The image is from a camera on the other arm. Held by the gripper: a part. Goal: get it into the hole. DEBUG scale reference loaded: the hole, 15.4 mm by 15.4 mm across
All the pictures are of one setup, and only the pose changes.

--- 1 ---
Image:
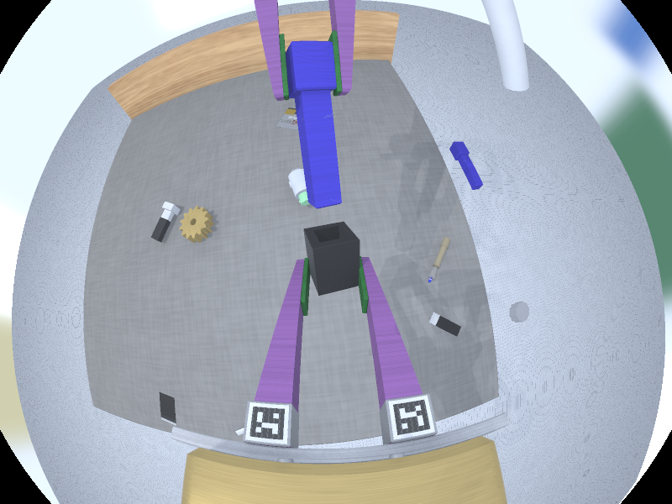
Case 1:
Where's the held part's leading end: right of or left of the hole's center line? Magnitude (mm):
left, 1.6 mm

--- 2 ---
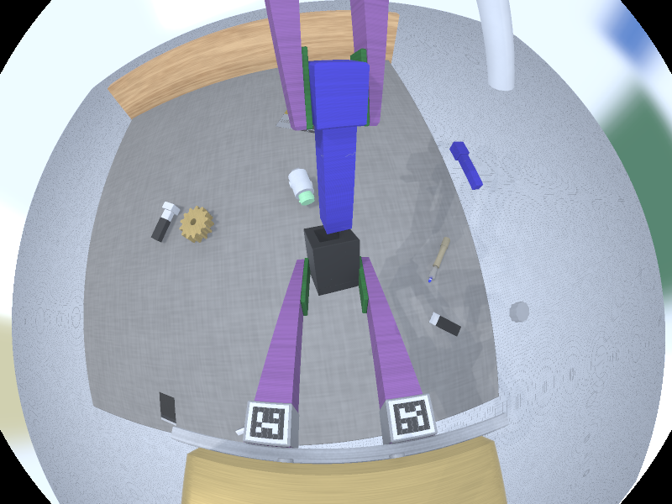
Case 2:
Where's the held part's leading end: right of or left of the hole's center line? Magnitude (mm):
right, 3.6 mm

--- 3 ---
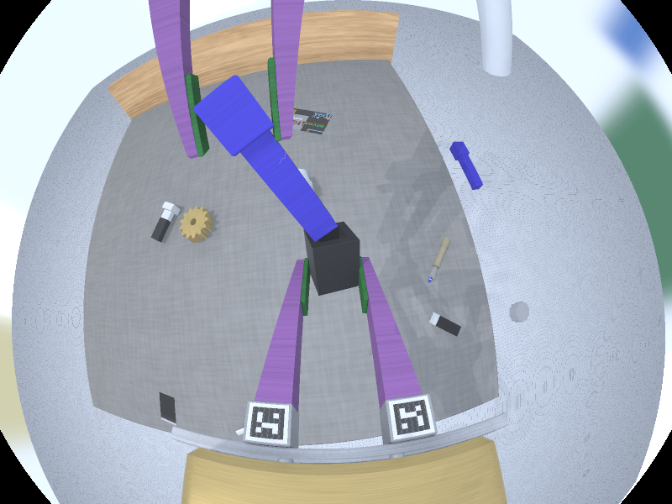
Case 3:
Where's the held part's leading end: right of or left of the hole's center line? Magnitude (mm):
left, 3.4 mm

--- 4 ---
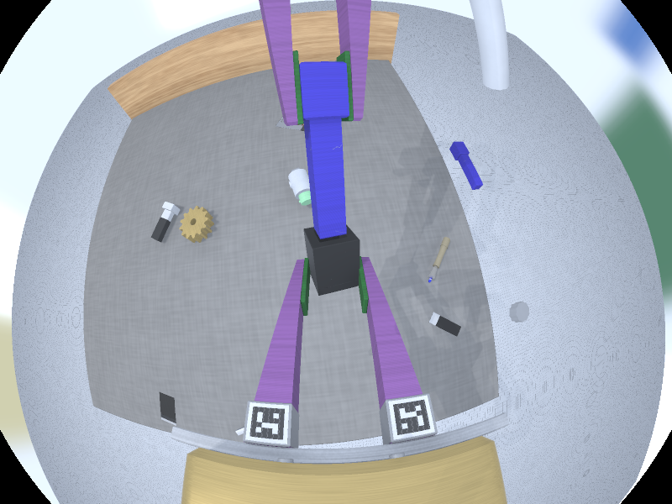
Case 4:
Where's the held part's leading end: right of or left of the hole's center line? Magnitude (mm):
0.0 mm

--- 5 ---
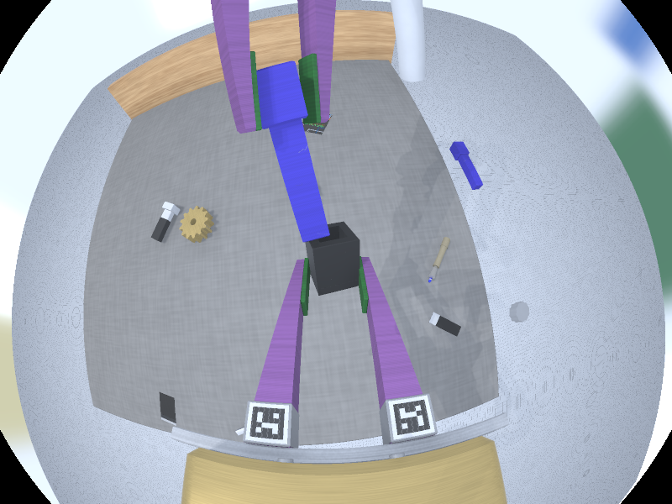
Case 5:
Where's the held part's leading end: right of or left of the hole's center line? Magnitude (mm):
left, 7.9 mm

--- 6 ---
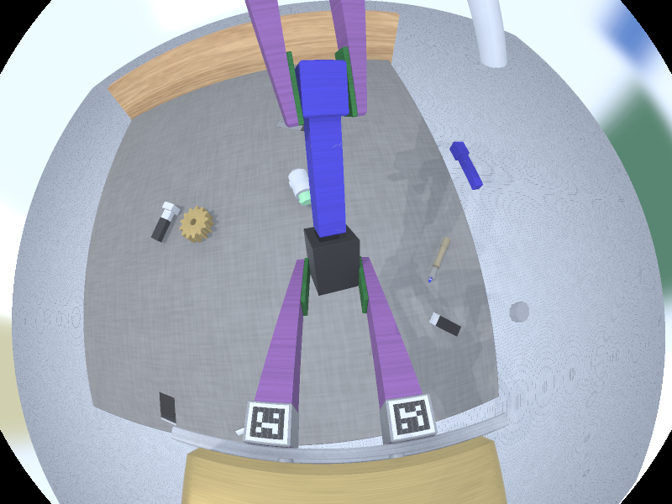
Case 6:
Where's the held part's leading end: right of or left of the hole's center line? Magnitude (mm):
left, 0.2 mm

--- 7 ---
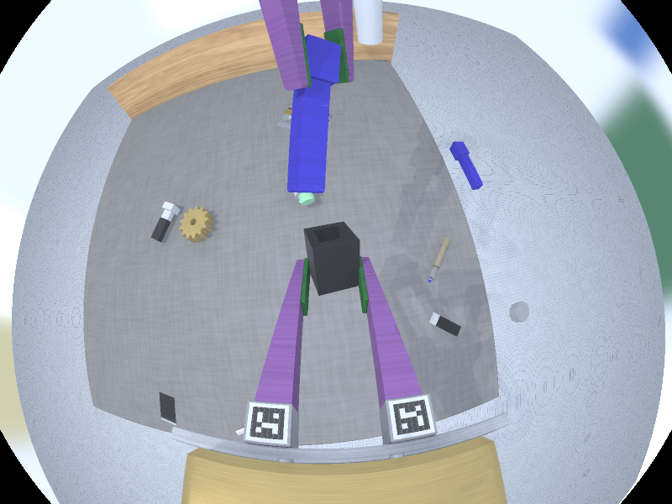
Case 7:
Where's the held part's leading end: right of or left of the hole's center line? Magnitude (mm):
left, 10.9 mm

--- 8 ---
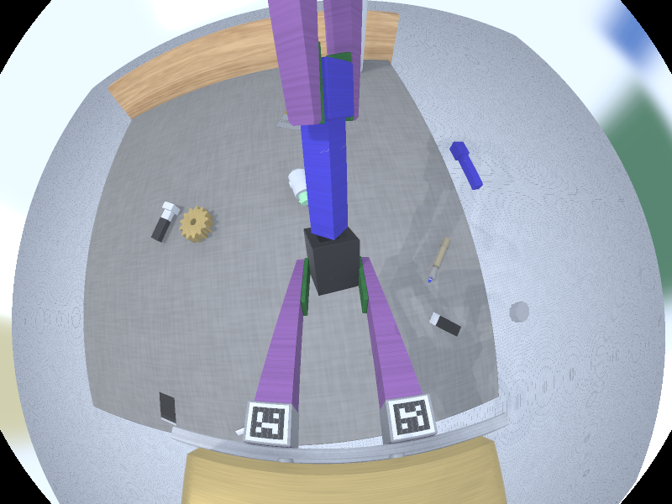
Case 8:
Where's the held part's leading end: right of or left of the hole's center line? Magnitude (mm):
right, 0.1 mm
